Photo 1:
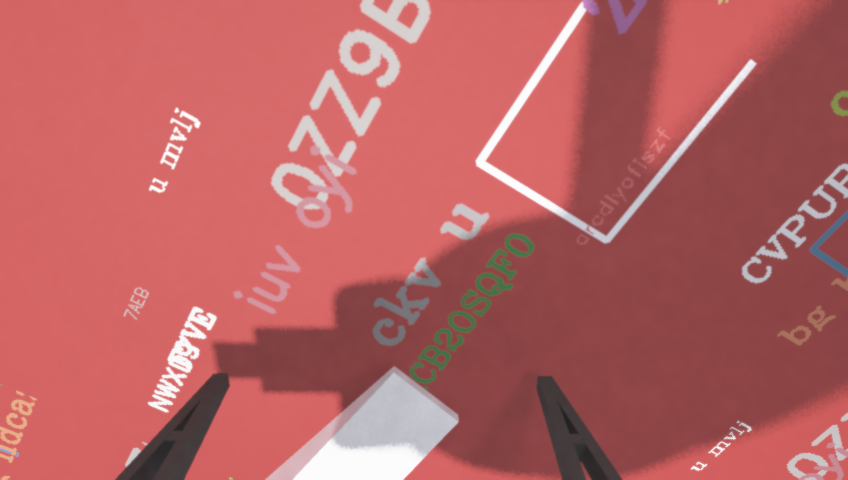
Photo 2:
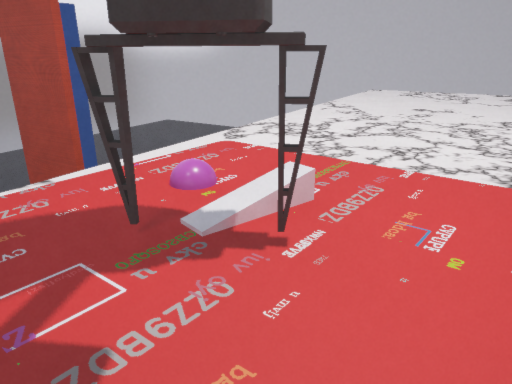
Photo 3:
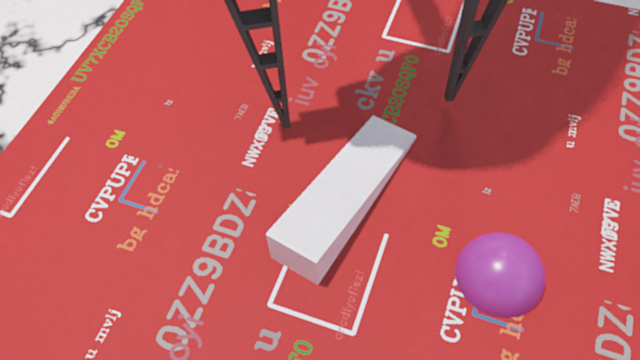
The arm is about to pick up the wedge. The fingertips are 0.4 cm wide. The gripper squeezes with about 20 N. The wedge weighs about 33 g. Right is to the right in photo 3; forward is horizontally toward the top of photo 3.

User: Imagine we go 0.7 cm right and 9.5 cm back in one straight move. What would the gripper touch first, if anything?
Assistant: The wedge
